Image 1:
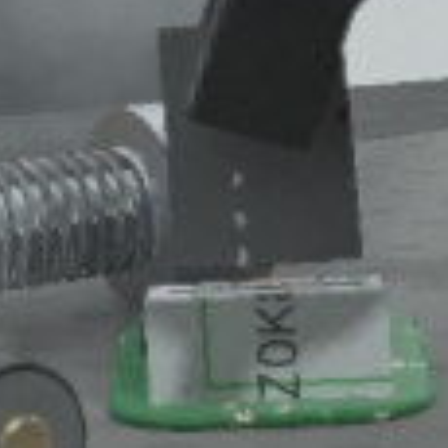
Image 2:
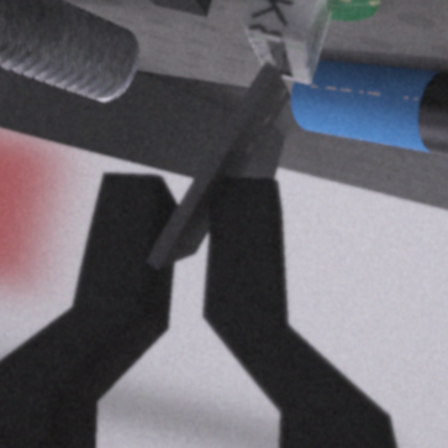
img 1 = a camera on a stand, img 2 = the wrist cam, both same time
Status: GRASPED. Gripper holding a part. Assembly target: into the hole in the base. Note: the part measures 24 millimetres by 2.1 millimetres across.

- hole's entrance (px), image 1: [265, 287]
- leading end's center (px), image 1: [268, 265]
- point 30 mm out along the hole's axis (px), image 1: [251, 57]
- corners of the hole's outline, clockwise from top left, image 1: [169, 289], [361, 281], [362, 284], [168, 293]
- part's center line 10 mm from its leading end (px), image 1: [262, 188]
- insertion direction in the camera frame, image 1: [0.06, 1.00, 0.07]
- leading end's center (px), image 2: [280, 79]
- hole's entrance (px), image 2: [280, 60]
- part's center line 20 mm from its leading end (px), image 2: [212, 191]
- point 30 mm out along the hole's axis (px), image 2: [229, 249]
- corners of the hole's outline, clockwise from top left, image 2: [265, 38], [283, 43], [293, 78], [278, 74]
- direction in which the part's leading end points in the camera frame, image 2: [0.52, -0.85, 0.04]
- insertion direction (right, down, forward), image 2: [0.25, -0.97, 0.06]
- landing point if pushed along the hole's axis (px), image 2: [285, 60]
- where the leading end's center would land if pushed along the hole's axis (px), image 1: [270, 288]
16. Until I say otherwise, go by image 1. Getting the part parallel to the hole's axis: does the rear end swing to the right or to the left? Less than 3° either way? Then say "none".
none
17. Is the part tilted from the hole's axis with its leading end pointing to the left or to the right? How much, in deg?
1° right
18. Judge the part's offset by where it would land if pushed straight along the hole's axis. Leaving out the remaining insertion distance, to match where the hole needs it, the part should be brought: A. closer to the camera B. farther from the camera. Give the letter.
B
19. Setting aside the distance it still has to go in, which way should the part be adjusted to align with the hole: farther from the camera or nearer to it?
Farther
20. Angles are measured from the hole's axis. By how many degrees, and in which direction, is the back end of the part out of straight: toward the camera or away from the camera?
17°, away from the camera
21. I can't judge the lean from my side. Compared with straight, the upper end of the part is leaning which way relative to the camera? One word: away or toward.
away
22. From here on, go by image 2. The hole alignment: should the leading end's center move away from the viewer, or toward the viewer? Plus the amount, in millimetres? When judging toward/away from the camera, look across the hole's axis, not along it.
0.8 mm away
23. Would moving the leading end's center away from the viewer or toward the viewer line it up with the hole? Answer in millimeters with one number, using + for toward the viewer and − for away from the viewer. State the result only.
-0.8
